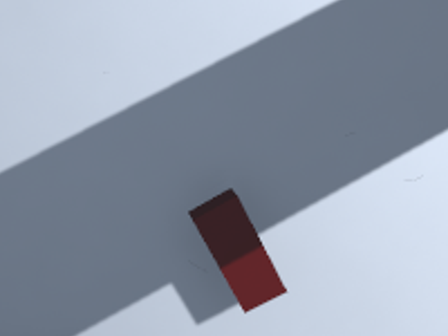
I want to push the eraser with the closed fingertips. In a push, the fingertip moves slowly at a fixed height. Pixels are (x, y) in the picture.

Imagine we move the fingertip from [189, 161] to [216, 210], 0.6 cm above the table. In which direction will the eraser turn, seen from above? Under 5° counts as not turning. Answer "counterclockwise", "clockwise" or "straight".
straight

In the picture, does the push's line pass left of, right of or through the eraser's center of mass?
Through it

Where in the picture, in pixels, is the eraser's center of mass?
[238, 252]
